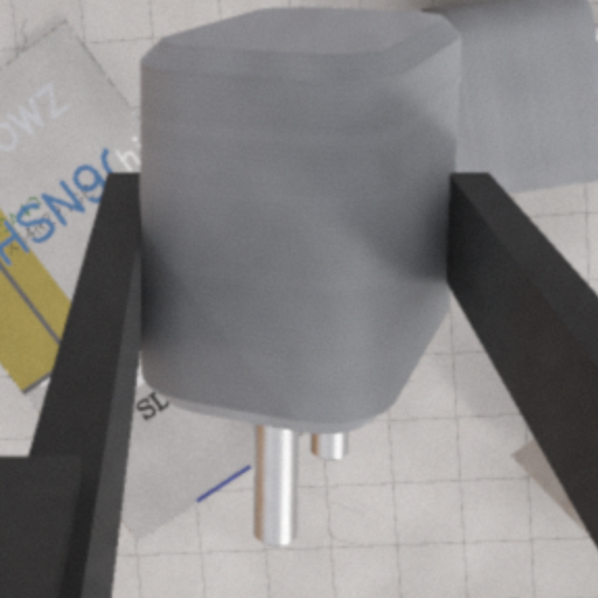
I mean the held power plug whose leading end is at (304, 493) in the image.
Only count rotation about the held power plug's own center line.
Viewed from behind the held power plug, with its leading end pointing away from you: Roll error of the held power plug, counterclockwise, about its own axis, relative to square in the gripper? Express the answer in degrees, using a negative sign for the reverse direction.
-22.4
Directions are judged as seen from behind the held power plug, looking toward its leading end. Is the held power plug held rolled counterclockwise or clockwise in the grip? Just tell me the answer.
clockwise
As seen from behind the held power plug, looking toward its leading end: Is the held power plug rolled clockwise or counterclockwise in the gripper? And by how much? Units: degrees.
22.4° clockwise
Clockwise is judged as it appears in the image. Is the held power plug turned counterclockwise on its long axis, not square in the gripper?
no
